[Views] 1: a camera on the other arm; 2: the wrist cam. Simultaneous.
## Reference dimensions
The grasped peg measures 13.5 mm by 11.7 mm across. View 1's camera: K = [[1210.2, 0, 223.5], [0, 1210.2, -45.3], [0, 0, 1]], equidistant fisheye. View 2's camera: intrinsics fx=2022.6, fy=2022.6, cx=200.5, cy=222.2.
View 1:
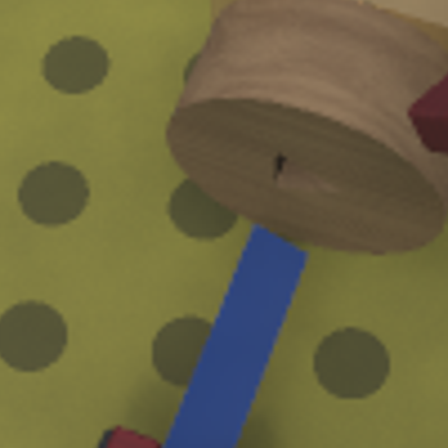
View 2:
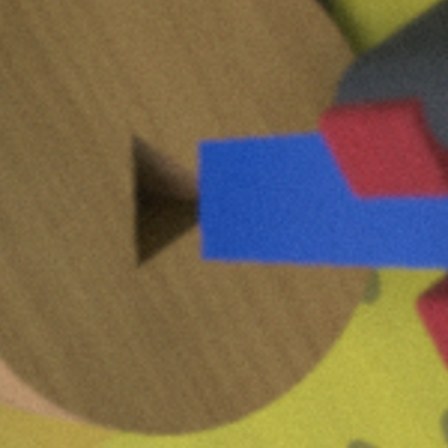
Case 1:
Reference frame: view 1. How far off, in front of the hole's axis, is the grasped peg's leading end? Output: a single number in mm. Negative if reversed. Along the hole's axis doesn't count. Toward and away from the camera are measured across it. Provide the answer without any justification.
0.2

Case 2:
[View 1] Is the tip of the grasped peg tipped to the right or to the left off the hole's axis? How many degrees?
0.0°
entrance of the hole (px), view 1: (297, 177)
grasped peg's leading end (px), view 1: (272, 242)
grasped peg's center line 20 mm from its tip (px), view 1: (237, 329)
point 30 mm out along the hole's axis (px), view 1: (247, 304)
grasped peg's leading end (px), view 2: (229, 199)
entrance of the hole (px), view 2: (168, 199)
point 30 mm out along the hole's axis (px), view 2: (294, 197)
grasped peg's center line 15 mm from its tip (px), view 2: (295, 198)
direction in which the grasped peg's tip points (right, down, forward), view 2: [-0.47, 0.00, 0.88]
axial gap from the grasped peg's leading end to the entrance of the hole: 15.8 mm
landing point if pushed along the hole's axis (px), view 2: (167, 200)
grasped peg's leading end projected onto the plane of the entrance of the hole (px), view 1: (297, 176)
